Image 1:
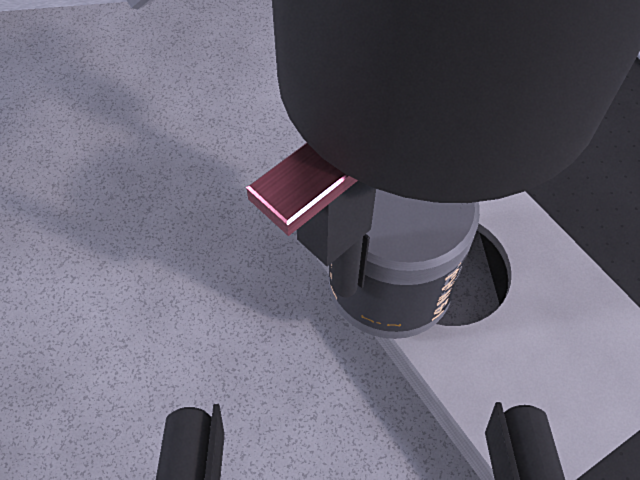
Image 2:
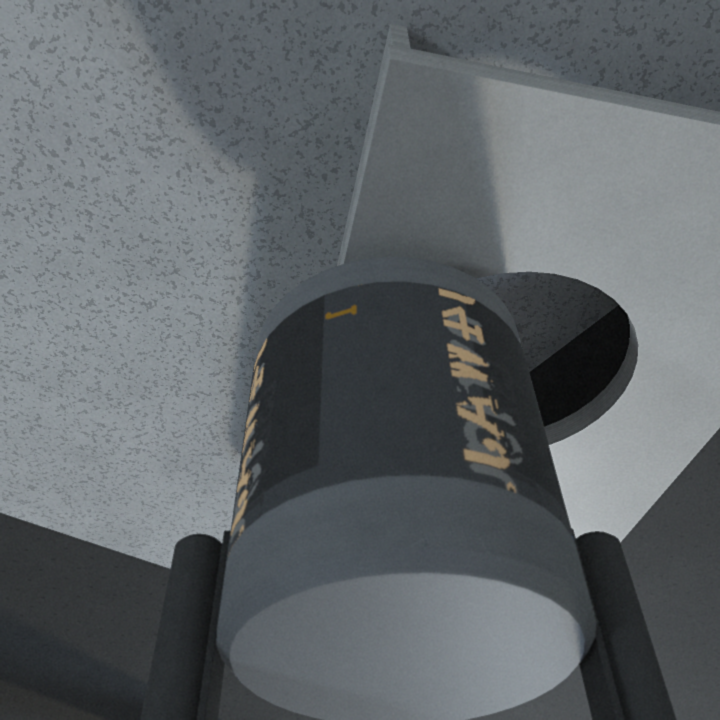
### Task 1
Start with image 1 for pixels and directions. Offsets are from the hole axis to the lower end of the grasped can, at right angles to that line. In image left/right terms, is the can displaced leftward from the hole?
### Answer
Yes
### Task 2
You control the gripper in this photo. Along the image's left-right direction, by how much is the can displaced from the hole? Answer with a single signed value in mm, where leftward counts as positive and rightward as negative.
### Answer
+20.8 mm
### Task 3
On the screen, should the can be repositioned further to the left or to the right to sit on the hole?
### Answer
It should be repositioned further to the right.
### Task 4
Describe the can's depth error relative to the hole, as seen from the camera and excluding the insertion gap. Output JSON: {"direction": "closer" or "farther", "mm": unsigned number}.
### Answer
{"direction": "closer", "mm": 17.7}
